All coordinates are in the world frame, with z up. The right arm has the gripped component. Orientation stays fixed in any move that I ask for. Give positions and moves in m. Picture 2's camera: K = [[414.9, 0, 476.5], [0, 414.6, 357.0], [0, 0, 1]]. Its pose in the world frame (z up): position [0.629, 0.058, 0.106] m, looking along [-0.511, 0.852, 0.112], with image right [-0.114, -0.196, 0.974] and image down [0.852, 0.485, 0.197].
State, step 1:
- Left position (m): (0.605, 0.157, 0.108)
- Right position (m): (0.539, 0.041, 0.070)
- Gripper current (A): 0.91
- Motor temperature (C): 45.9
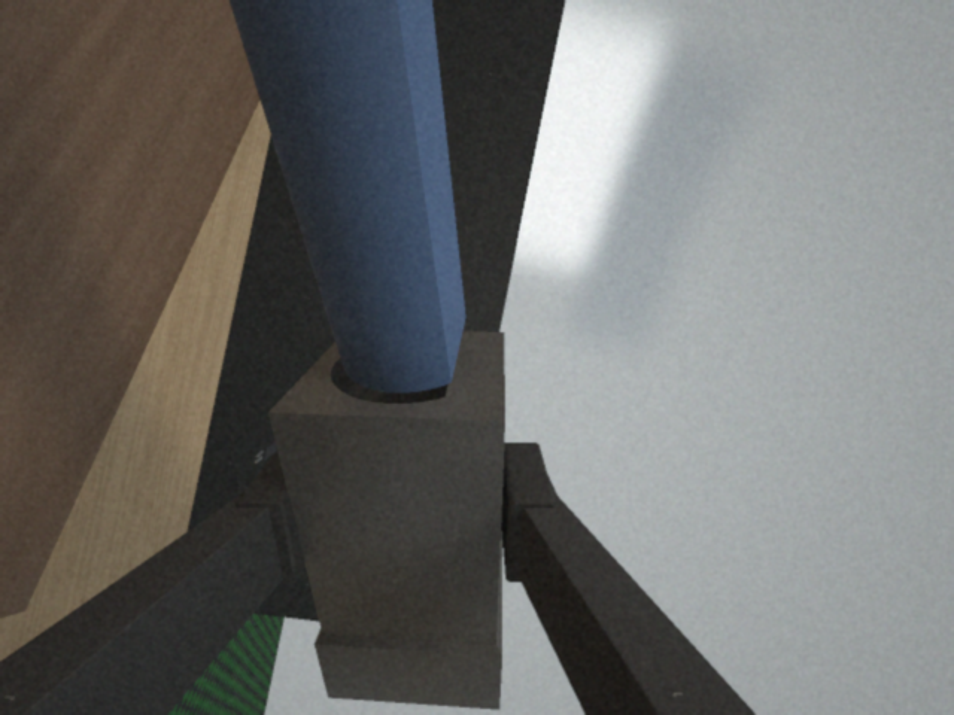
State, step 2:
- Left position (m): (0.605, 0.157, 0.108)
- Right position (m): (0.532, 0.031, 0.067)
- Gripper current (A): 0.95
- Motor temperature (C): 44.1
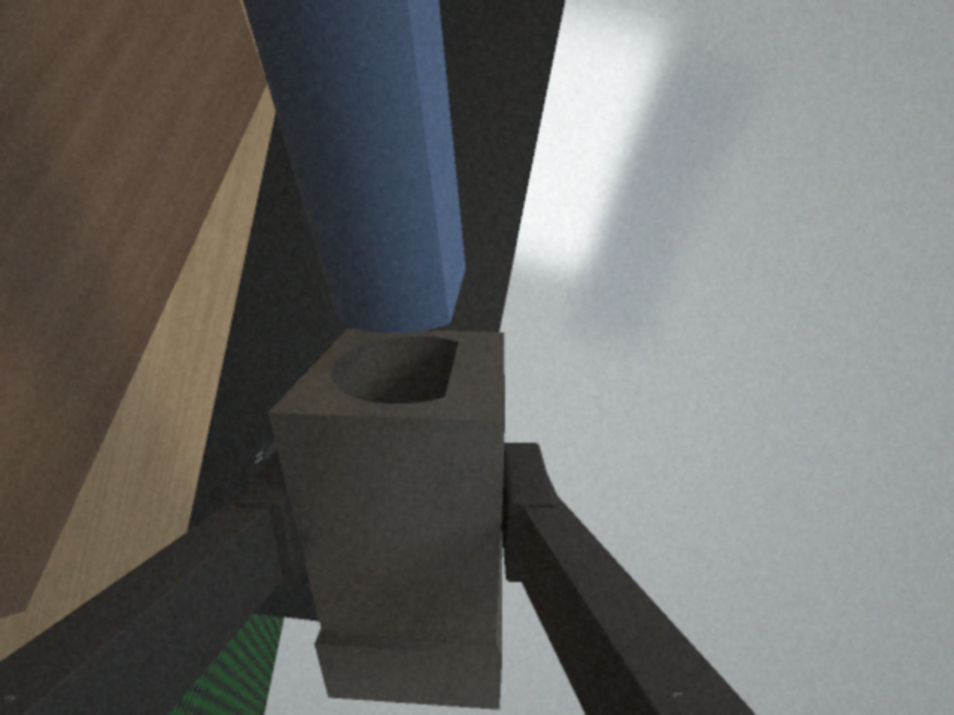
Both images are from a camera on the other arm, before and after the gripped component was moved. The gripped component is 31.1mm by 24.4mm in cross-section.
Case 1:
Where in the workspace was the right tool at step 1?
(0.539, 0.041, 0.070)
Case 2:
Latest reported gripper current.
0.95 A
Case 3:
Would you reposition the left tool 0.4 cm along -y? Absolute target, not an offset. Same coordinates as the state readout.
(0.605, 0.153, 0.108)
